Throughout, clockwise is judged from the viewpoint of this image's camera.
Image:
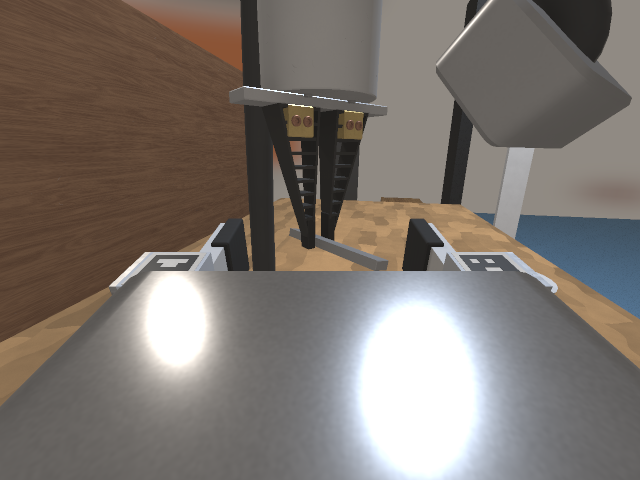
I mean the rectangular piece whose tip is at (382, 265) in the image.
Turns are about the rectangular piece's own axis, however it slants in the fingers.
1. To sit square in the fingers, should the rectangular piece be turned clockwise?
no
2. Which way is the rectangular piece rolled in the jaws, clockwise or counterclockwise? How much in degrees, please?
clockwise, 13°
